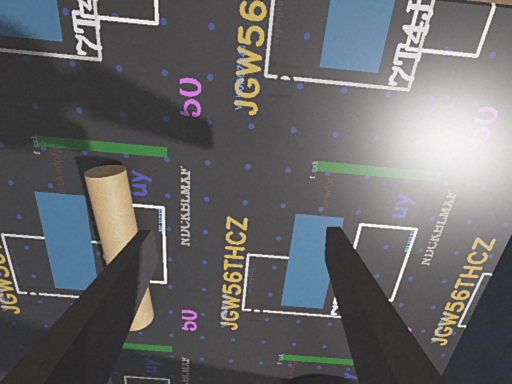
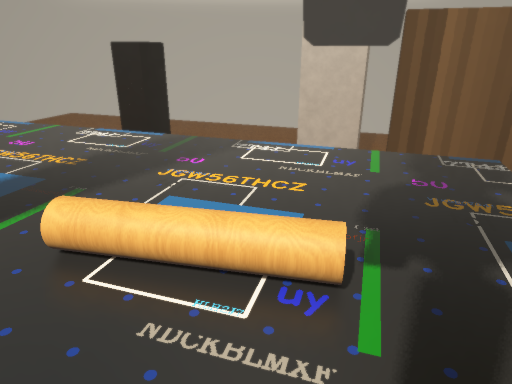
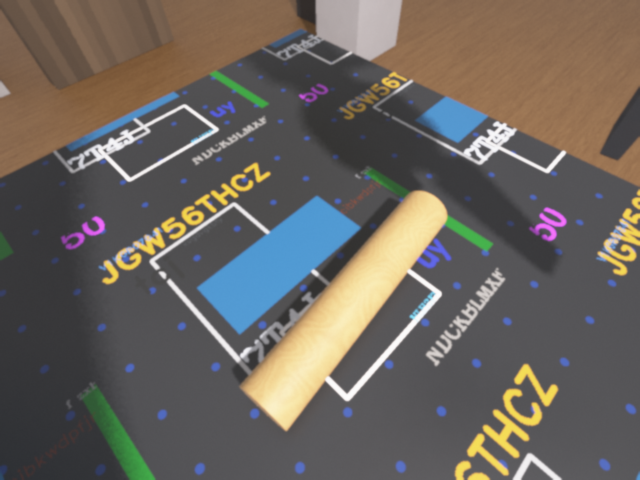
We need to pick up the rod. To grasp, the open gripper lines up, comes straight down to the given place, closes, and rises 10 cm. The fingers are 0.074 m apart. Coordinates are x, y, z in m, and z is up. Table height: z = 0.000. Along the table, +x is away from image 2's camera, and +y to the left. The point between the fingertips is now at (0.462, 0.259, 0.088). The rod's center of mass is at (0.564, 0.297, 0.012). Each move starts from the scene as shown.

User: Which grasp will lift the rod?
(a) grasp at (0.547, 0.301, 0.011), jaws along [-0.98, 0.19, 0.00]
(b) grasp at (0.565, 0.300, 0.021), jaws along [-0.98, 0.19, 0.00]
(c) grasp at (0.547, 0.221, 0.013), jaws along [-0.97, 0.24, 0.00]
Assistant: (a)

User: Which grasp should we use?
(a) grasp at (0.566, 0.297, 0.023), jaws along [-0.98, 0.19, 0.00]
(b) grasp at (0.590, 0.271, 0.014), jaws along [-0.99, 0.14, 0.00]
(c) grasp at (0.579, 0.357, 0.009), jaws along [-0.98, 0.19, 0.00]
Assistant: (c)

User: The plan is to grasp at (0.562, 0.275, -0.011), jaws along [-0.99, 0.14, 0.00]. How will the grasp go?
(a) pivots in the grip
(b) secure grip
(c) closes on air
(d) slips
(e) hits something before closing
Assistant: e

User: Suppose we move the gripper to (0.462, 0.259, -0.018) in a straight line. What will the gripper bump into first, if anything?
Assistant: The table

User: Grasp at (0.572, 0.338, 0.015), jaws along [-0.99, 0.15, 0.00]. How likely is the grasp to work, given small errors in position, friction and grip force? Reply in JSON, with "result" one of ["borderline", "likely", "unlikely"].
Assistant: {"result": "borderline"}
